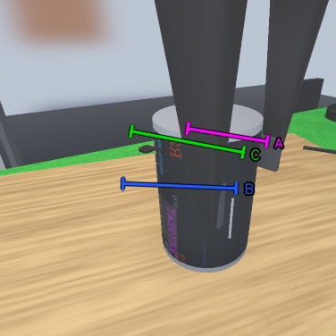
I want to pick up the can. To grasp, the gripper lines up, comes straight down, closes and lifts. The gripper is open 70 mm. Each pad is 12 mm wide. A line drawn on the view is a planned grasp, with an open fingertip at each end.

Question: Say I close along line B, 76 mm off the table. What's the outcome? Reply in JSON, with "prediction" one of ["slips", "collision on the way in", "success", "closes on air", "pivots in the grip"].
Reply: {"prediction": "collision on the way in"}
